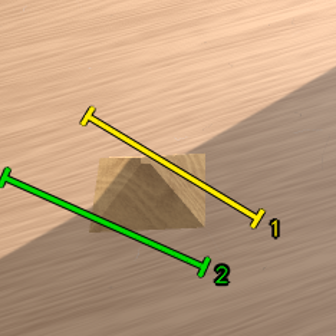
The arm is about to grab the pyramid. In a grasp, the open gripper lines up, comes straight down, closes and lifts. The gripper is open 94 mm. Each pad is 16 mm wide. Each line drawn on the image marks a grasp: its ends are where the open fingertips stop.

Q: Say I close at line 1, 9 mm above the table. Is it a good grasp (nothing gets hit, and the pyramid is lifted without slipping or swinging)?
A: No
